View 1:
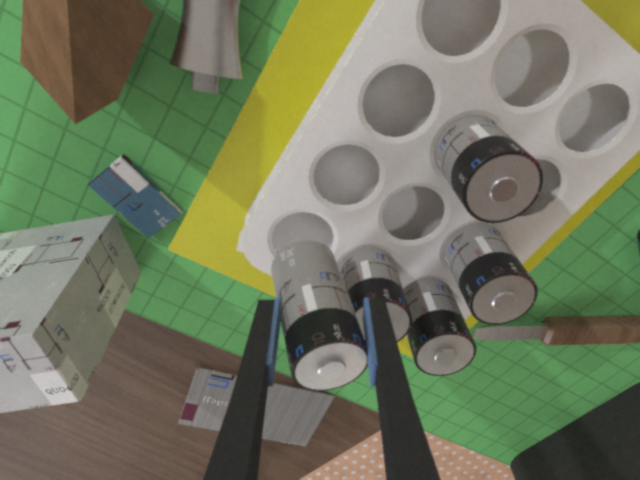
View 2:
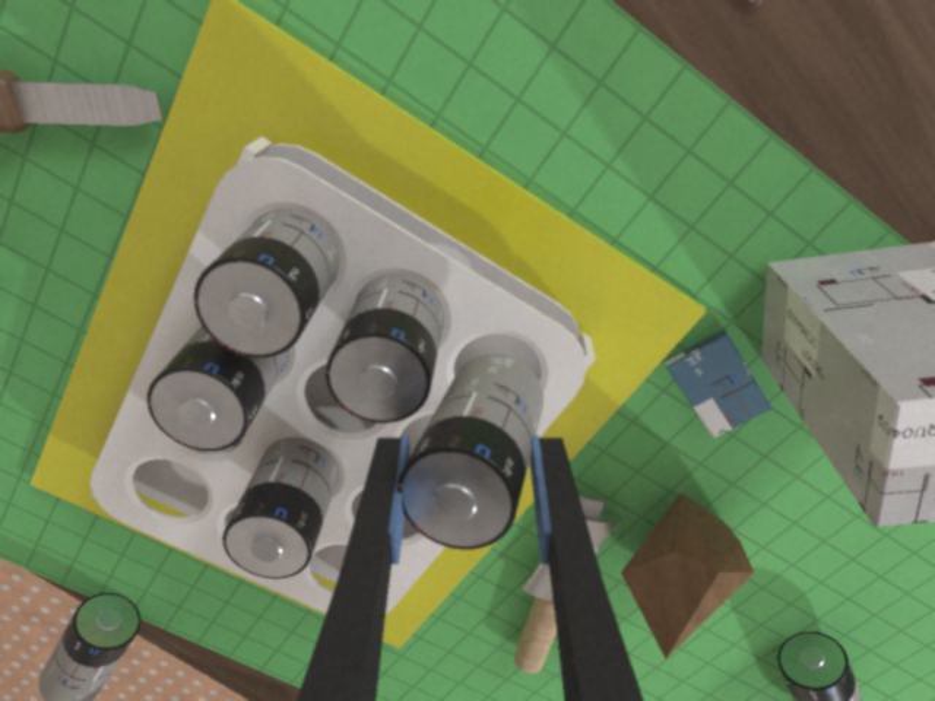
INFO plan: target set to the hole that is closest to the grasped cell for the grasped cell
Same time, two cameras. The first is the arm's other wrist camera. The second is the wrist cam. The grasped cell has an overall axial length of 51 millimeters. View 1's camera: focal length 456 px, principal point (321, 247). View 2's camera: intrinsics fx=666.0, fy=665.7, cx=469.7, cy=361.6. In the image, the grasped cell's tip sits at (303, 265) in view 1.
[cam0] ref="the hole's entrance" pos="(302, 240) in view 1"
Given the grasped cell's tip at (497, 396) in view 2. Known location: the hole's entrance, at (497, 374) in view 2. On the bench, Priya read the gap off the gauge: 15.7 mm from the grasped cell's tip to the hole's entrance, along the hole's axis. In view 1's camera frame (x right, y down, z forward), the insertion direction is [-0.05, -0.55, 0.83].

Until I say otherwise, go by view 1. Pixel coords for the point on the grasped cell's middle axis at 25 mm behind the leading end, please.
(315, 310)

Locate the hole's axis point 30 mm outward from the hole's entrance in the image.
(304, 283)

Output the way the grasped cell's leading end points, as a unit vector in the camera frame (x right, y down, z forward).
[-0.21, -0.62, 0.76]

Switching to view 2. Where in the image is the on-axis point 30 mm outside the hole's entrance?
(495, 433)

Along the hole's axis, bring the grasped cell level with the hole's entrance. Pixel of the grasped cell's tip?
(497, 368)

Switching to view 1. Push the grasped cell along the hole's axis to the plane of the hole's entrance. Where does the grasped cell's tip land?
(302, 244)

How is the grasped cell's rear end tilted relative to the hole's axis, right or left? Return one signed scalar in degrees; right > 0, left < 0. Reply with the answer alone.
9

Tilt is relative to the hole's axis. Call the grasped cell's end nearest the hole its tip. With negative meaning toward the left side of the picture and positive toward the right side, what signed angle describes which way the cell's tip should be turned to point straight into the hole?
+9°

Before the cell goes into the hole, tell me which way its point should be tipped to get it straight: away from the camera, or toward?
Away

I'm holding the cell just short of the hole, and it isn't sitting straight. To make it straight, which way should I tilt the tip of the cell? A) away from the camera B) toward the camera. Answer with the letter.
A

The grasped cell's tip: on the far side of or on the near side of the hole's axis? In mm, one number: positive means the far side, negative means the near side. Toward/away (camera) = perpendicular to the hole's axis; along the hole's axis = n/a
2.1

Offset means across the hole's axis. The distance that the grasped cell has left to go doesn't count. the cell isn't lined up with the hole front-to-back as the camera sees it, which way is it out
back, away from the camera
